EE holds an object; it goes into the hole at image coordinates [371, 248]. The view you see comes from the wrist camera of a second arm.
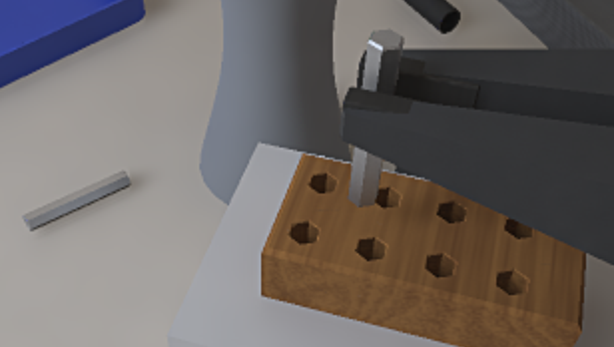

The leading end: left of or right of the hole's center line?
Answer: left

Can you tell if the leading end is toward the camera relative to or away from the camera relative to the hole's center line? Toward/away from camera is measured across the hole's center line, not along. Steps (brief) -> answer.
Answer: Leading end at (362,198), hole at (371,248)
Gap along the axis ≈ 10.9 mm
Pushed straight in, it lands at (358,223)
Its miss has a component of 22.7 px away from the camera
Scale that way ≈ 2.57 px/mm
Offset = 22.7 / 2.57 = 8.8 mm
Answer: away

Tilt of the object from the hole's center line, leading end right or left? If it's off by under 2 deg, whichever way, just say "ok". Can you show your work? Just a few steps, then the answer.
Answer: Leading end at (362,198)
50 mm back along its center line: (384,50)
If it were straight, that would be at (384,50)
The difference has a component of 0.0 px right
At about 4.3 px/mm, that's 0.0 / 4.3 = 0.0 mm
Its back end leans asin(0.0 / 50) = 0° that way
Answer: ok

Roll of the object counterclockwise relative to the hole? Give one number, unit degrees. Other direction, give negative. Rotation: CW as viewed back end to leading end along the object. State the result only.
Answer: -1
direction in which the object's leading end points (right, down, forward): [-0.01, 0.63, 0.78]
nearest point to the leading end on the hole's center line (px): (376,223)
